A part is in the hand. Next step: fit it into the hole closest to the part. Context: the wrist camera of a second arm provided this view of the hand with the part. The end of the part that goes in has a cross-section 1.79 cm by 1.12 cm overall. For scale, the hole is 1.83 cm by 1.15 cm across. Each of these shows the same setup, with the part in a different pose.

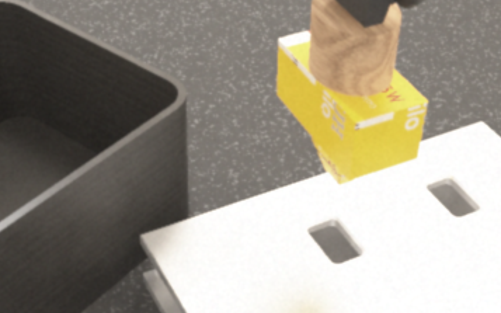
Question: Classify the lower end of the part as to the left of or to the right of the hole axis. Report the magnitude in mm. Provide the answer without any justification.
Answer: Left, 1.6 mm
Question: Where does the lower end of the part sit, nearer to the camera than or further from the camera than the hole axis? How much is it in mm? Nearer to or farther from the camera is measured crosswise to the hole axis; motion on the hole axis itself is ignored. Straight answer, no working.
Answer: Nearer, 1.1 mm
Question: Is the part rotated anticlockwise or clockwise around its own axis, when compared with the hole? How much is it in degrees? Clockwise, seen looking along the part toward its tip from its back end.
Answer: Clockwise, 2°
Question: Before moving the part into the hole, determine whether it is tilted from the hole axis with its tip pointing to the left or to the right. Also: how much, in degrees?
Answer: Right, 2°
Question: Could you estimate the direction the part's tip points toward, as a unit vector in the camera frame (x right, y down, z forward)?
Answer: [-0.03, 0.73, 0.68]
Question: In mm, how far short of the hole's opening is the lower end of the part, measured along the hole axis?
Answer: 28.2 mm

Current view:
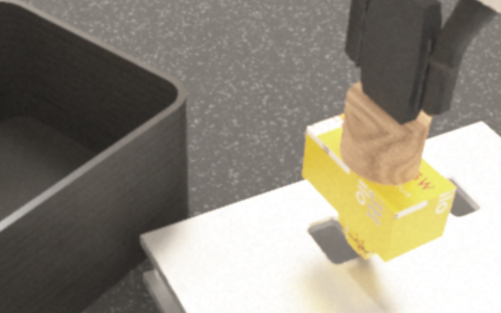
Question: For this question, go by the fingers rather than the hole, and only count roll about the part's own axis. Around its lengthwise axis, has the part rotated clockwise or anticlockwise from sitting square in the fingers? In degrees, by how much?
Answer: Clockwise, 5°
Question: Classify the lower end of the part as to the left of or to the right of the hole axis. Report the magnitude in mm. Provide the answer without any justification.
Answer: Right, 8.9 mm
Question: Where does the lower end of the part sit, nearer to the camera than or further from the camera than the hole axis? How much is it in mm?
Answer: Nearer, 3.9 mm
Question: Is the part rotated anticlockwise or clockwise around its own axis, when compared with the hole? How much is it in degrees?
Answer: Anticlockwise, 3°
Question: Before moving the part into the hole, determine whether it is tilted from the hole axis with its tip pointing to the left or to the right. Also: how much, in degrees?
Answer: 0°
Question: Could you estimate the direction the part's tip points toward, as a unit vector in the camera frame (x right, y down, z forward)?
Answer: [-0.07, 0.73, 0.68]
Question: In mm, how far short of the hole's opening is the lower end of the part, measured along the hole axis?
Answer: 2.4 mm

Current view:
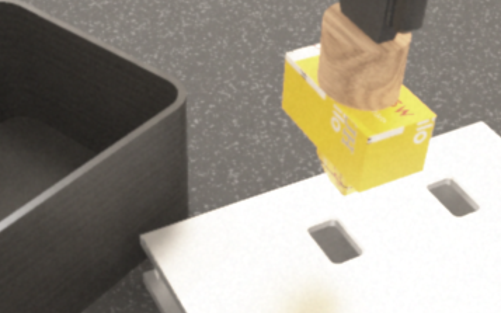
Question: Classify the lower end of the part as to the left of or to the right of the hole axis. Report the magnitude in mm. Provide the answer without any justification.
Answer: 0.0 mm
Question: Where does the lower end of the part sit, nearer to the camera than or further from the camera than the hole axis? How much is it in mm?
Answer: 0.0 mm
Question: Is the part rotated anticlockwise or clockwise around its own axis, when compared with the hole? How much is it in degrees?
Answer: 0°
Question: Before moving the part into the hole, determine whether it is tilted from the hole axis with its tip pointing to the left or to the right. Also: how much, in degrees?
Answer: 0°
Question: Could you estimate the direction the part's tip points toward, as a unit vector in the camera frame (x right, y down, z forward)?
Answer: [-0.07, 0.73, 0.68]
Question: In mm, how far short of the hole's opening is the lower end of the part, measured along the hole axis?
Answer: 23.0 mm

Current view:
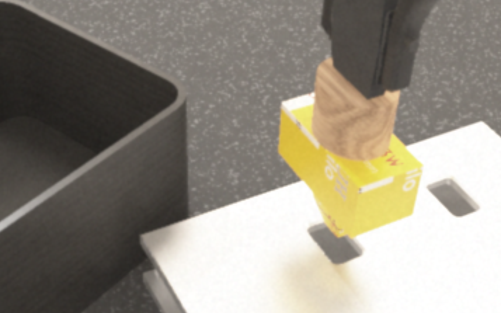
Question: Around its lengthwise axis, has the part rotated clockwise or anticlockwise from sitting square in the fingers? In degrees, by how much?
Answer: 0°
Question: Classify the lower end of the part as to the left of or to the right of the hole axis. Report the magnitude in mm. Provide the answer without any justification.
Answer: 0.0 mm
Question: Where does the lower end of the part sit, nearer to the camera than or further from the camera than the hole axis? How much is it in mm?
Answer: Nearer, 0.1 mm
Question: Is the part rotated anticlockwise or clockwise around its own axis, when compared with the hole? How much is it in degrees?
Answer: 0°
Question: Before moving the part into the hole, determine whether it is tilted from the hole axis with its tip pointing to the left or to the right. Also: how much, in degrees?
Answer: 0°
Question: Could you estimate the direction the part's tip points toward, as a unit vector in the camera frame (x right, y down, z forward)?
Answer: [-0.06, 0.73, 0.68]
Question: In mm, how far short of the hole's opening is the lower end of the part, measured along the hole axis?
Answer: 6.2 mm
